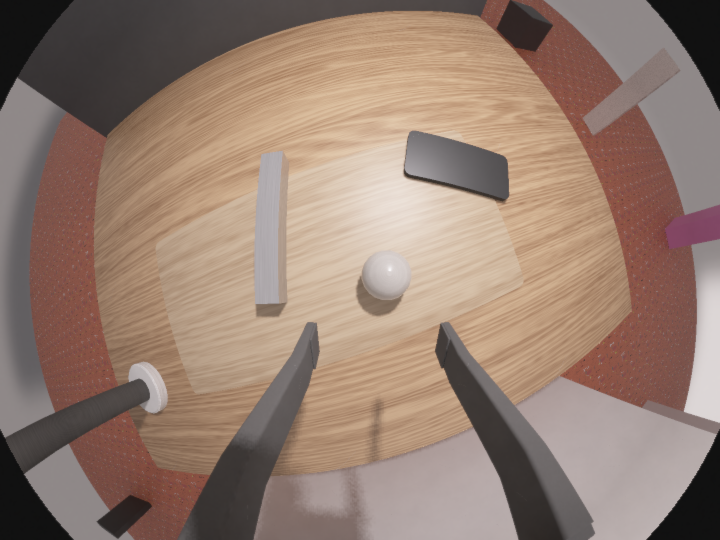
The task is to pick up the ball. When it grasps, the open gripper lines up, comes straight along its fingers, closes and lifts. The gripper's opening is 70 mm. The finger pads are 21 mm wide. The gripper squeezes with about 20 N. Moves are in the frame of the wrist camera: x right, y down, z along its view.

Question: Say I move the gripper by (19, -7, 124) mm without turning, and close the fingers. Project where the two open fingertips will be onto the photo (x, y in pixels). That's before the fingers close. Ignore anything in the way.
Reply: (355, 300) and (419, 300)

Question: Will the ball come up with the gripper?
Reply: No.

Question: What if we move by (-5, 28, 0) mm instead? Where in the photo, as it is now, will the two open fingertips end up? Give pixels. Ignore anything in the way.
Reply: (312, 379) and (427, 379)

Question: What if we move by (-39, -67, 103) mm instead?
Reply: (297, 242) and (367, 242)
